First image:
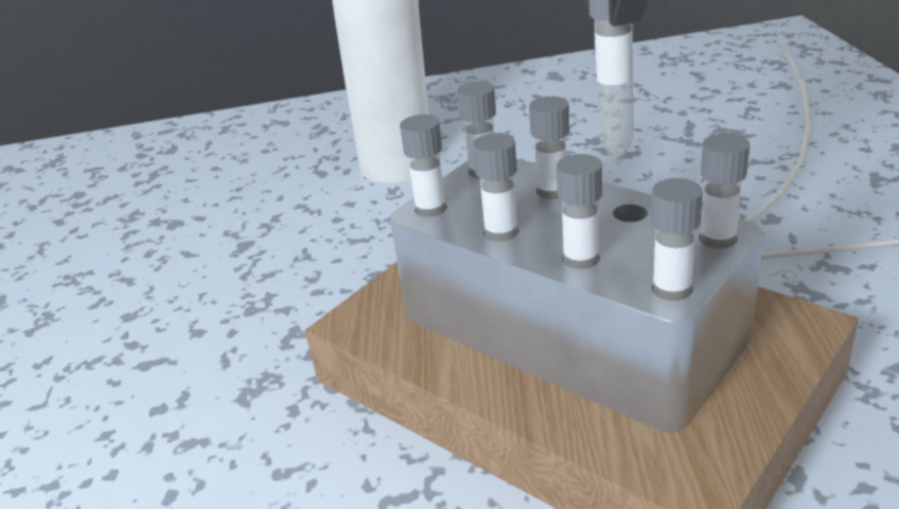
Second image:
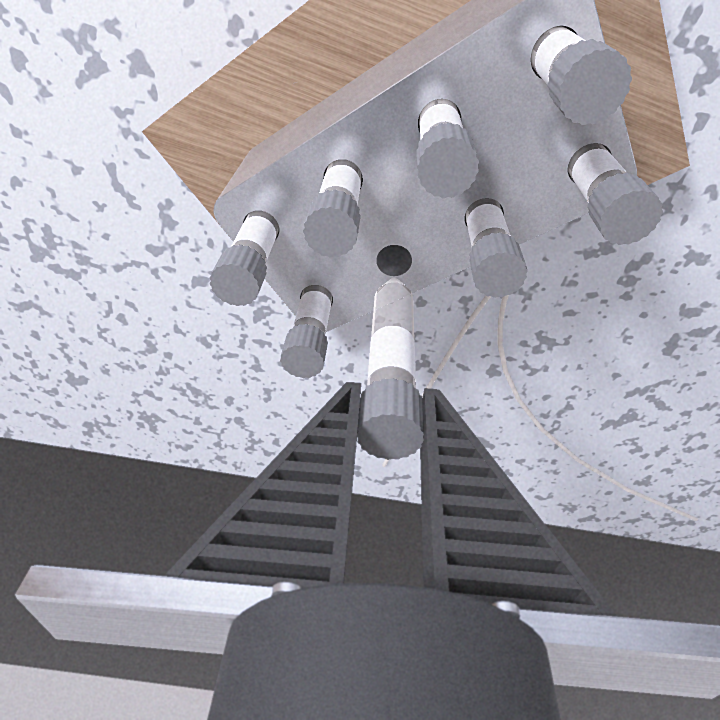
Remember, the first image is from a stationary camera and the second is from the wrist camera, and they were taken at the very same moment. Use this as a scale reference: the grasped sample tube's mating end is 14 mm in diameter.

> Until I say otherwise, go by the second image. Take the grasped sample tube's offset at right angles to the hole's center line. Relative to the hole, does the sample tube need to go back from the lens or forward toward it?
Back from the lens, 6.5 mm.
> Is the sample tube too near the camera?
Yes
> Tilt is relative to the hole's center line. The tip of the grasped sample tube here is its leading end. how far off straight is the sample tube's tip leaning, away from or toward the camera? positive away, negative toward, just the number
+2°
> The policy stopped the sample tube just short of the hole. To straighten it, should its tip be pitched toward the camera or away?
Its tip should be pitched toward the camera.
